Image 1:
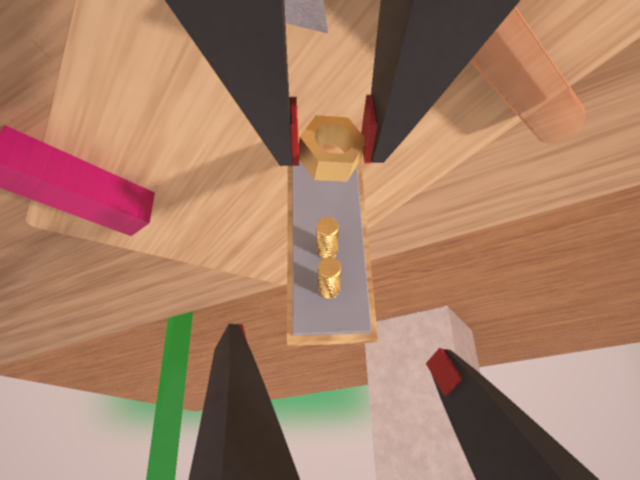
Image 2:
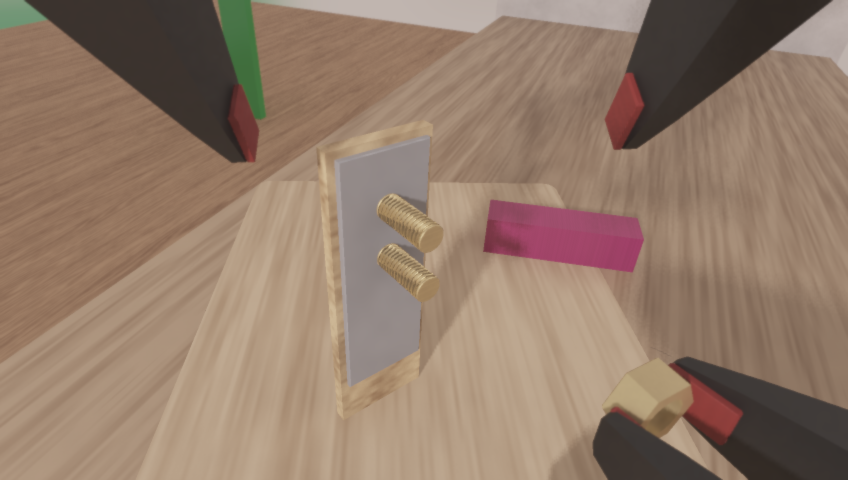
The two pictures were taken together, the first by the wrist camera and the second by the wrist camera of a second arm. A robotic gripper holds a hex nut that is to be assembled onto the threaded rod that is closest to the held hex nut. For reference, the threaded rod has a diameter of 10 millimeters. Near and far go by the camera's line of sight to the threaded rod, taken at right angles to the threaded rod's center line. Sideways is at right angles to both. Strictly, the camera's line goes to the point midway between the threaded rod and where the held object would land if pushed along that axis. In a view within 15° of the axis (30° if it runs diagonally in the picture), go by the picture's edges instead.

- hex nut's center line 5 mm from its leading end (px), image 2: x=650, y=406
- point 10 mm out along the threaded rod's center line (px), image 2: x=453, y=255
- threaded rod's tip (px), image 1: x=329, y=266
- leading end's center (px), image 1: x=328, y=158
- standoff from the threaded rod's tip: 69.5 mm
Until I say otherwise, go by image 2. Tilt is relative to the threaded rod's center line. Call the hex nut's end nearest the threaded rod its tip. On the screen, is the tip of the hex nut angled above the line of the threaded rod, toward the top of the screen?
Yes
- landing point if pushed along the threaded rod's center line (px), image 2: x=433, y=239
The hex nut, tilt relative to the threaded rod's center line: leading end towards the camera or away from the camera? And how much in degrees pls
away, 7°
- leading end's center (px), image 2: x=632, y=389
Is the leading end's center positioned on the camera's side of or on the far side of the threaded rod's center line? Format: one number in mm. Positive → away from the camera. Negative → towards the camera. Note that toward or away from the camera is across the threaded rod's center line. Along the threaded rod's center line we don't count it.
+0.6
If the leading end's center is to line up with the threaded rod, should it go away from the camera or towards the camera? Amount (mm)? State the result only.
towards, 0.6 mm
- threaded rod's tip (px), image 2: x=432, y=239
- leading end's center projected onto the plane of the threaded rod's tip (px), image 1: x=328, y=266
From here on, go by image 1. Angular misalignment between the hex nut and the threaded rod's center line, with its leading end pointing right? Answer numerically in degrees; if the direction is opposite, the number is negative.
-9
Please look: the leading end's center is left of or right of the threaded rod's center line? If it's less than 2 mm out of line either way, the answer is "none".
none
